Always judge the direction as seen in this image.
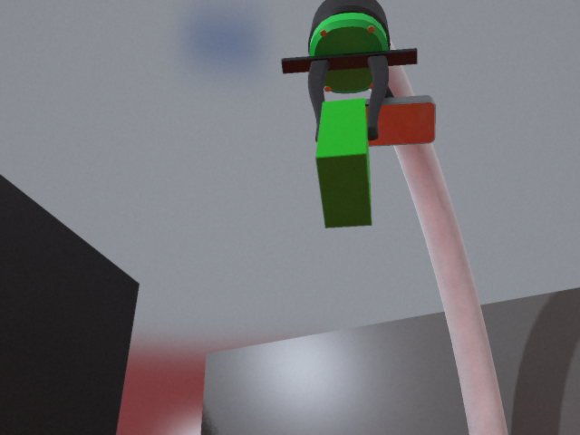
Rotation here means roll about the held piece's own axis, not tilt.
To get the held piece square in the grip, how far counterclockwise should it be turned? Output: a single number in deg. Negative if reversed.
-2

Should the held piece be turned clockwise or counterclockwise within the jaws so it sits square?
clockwise
